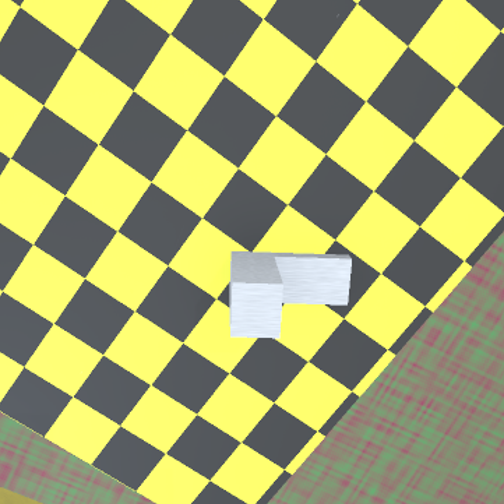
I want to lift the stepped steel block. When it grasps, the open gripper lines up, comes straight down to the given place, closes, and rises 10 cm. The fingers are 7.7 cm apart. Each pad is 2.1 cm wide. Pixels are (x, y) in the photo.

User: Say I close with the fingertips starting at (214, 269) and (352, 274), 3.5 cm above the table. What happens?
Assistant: It's held firmly, and lifts cleanly.
